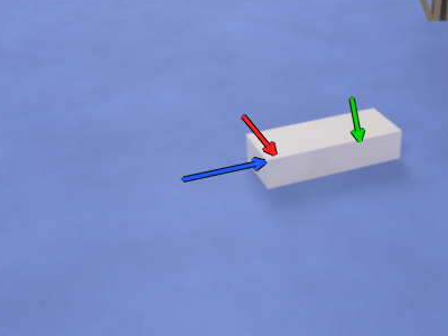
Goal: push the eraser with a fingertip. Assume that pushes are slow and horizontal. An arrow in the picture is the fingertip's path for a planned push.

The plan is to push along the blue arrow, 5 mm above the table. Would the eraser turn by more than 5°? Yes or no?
No
